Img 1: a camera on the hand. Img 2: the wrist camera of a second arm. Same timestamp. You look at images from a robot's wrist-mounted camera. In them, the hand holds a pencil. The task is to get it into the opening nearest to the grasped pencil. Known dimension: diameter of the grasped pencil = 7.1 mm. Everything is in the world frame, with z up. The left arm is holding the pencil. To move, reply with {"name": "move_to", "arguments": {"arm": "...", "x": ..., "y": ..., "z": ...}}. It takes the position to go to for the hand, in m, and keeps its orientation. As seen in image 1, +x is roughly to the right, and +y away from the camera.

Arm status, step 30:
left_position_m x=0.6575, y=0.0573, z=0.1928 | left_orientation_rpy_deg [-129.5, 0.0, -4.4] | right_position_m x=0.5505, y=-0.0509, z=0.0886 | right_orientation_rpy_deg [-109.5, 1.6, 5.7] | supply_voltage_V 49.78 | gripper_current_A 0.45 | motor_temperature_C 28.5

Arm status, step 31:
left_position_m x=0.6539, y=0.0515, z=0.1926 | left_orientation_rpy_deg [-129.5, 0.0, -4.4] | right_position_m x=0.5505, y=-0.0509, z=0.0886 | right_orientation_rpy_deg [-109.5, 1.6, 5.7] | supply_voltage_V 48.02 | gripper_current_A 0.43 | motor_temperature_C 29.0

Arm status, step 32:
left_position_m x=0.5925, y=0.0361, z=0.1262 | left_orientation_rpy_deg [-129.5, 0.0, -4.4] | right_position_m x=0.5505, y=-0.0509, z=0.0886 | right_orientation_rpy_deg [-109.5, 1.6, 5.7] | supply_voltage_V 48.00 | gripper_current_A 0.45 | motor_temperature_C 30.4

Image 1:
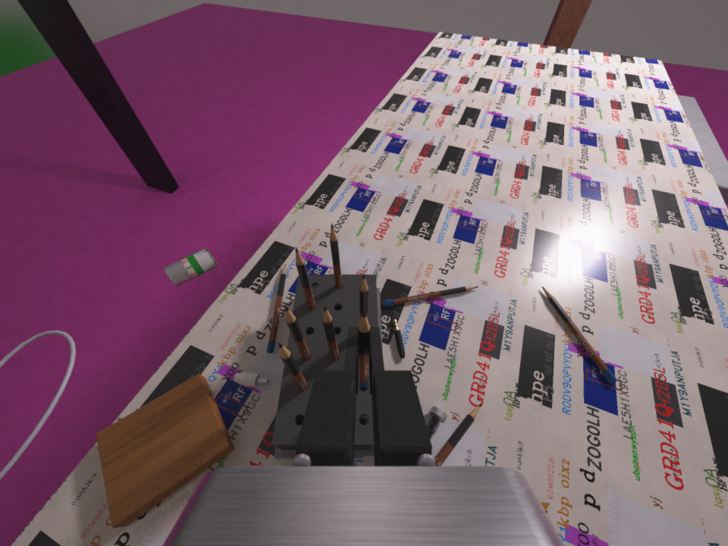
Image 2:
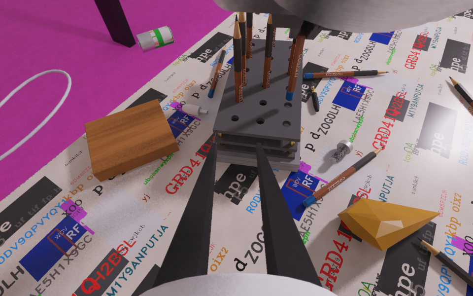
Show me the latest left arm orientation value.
[-129.5, 0.0, -4.4]

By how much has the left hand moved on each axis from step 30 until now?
x=-0.0650, y=-0.0212, z=-0.0666
